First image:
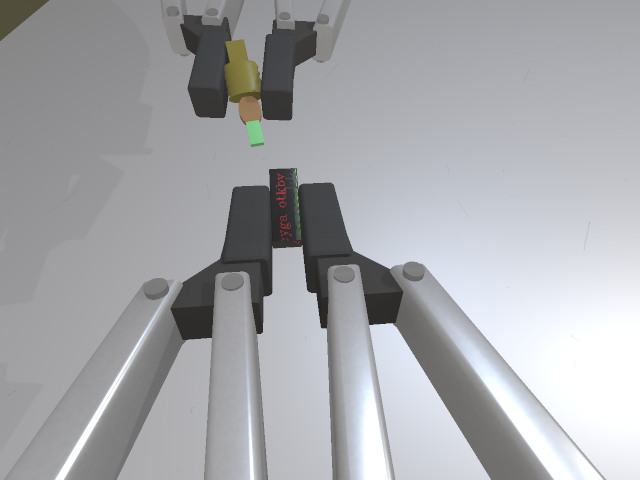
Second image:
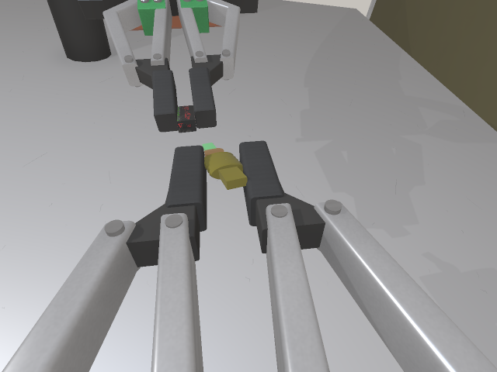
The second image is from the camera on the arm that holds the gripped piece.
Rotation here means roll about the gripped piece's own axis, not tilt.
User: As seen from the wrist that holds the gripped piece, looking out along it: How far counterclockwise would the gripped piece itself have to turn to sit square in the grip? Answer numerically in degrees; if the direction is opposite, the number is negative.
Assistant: -1
